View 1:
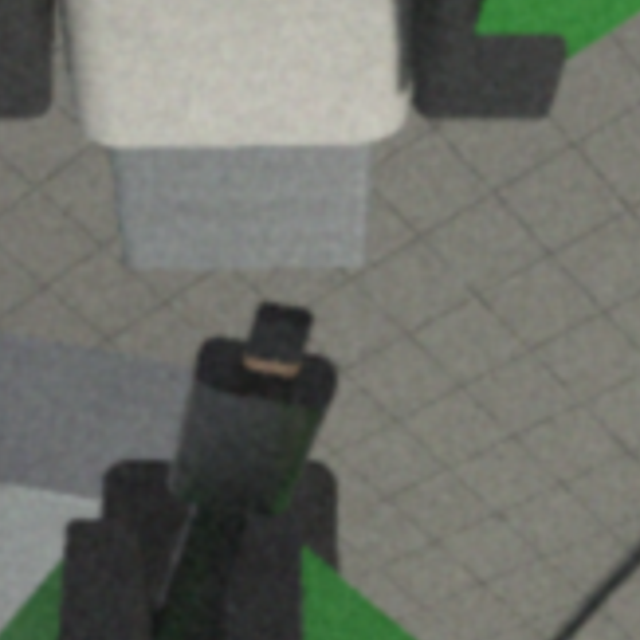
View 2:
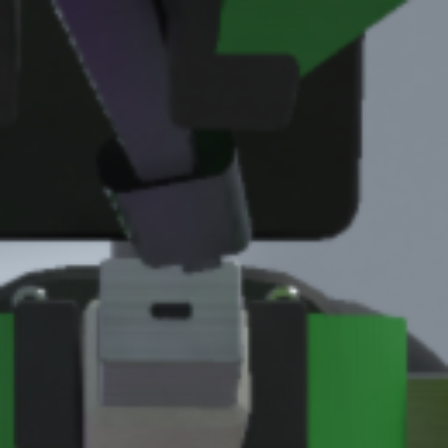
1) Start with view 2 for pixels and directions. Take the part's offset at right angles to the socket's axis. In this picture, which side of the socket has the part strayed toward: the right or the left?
It has strayed toward the right.

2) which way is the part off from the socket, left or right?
right

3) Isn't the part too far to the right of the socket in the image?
Yes

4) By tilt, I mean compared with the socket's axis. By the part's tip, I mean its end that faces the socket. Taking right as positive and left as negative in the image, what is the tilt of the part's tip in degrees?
7°

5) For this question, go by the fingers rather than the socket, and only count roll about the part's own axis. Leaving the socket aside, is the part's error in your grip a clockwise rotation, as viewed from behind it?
No

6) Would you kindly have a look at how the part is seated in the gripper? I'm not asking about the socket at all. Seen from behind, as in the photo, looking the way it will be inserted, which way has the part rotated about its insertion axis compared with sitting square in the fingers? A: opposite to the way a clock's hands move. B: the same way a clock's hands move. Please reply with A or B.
A

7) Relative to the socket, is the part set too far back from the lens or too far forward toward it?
Too far forward toward the lens, 1 mm.

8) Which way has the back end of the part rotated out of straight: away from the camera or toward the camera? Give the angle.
Toward the camera, 17°

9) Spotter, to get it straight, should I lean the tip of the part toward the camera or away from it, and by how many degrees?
Toward the camera, 17°
